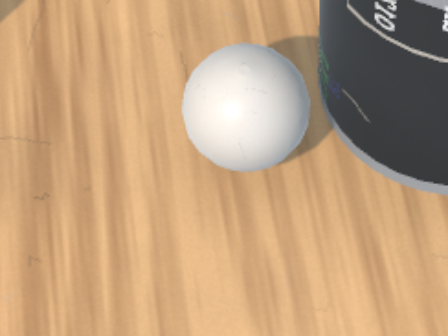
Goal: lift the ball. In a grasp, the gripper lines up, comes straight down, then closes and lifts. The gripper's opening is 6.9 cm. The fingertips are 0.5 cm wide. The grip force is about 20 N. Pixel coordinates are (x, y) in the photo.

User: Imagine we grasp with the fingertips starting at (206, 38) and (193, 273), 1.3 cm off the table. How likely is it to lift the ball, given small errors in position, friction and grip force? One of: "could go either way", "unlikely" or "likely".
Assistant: could go either way
